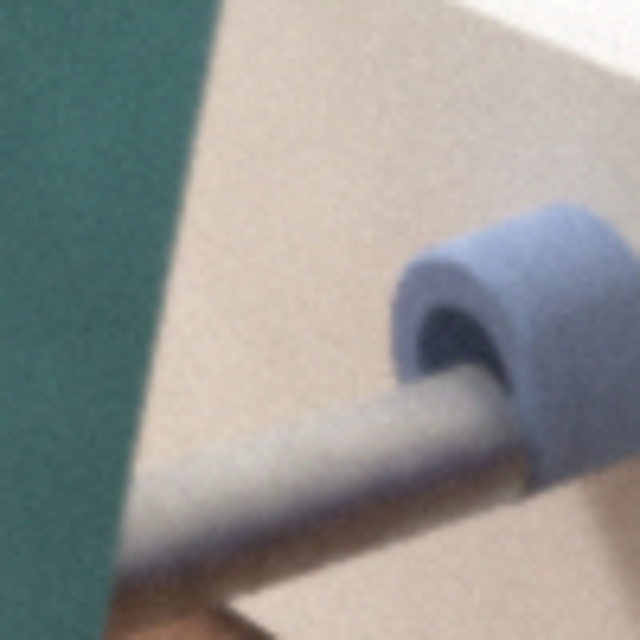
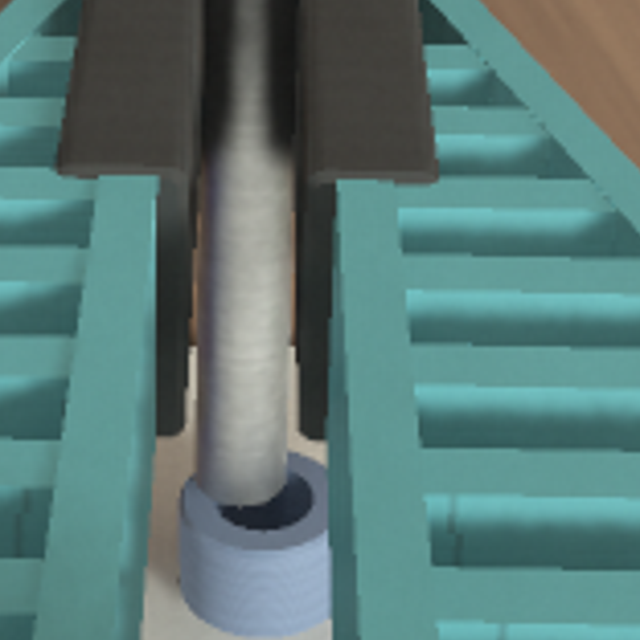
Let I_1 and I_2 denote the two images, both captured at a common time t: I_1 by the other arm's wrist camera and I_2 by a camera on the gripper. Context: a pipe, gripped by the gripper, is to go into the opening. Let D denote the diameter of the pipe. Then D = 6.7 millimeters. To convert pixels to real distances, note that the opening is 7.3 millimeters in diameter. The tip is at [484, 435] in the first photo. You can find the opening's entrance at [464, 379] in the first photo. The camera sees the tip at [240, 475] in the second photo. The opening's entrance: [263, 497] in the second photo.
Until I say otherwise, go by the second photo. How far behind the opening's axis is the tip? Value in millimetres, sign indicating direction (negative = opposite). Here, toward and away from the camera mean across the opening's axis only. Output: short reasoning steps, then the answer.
The second photo: tip at [240, 475], opening at [263, 497]
The first photo: tip at [484, 435], opening at [464, 379]
Let g be the gap along the axis, d the offset away from the second photo's camera, and s the offset to the right in the second photo
s ≈ -1.7 mm
In the second photo it looks 1.5 mm out along the axis: 0.78 g + 0.63 d = 1.5
In the first photo it looks 2.7 mm across the axis (down is positive): 0.86 d - 0.52 s = 2.7
Solving: g = 0.2 mm, d = 2.1 mm
Answer: 2.1
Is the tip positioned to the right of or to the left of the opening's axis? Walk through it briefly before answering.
Tip at [240, 475], opening at [263, 497]
Gap along the axis ≈ 0.3 mm
Pushed straight in, it lands at [240, 478]
Its miss has a component of 23.4 px to the left
Scale that way ≈ 13.66 px/mm
Offset = 23.4 / 13.66 = 1.7 mm
Answer: left
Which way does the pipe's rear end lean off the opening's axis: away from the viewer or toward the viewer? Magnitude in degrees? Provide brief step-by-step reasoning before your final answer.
If it were straight, the pipe would be seen about 52° from end-on
It's seen about 50° from end-on
Its rear end leans 52 - 50 = 2° toward the viewer, so its tip points away from the viewer
Answer: 2 deg toward
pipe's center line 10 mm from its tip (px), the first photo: [302, 497]
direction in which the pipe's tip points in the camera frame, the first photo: [0.83, -0.28, 0.47]
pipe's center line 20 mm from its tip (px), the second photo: [245, 248]
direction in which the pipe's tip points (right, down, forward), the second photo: [-0.02, 0.92, 0.40]
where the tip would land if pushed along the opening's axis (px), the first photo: [488, 433]
